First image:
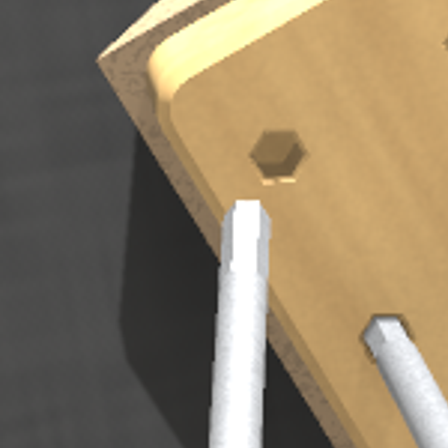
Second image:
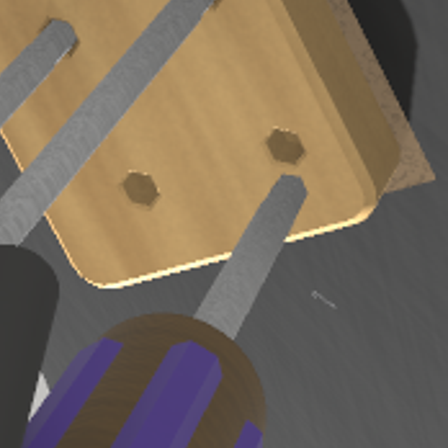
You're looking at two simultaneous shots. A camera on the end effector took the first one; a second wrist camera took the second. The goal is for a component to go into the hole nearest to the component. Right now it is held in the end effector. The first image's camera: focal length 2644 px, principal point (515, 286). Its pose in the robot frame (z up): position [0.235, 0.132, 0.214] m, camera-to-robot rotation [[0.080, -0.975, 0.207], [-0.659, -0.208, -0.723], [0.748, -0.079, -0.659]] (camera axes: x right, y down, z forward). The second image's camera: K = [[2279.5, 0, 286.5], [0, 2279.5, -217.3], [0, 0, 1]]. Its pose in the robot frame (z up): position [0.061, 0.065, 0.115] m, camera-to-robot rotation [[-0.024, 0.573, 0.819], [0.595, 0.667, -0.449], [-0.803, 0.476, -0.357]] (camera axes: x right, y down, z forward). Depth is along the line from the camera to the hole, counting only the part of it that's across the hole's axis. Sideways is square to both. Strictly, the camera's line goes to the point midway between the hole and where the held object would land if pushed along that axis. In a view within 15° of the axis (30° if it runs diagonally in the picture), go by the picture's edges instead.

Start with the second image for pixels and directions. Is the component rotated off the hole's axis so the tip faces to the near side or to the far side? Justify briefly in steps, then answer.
If it were straight, the component would be seen about 37° from end-on
It's seen about 17° from end-on
Its back end leans 37 - 17 = 20° to the near side, so its tip points to the far side
Final answer: Far side
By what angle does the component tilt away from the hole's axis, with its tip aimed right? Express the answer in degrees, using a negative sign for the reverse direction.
-1
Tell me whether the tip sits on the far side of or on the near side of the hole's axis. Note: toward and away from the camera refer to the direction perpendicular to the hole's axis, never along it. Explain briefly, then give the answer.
The second image: tip at (290, 190), hole at (283, 148)
The first image: tip at (246, 216), hole at (278, 156)
Let g be the gap along the axis, d the offset away from the second image's camera, and s the offset to the right in the second image
s ≈ 3.1 mm
In the second image it looks 3.3 mm out along the axis: 0.59 g + 0.81 d - 0.01 s = 3.3
In the first image it looks 3.3 mm out along the axis: 0.33 g - 0.58 d - 0.74 s = 3.3
Solving: g = 10.6 mm, d = -3.6 mm
Final answer: Near side
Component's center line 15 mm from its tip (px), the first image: (241, 325)
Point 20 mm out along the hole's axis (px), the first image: (315, 228)
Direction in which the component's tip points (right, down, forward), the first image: [-0.05, -0.61, 0.79]
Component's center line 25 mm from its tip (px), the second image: (252, 257)
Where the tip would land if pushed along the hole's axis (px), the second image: (321, 141)
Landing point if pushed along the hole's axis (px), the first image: (230, 179)
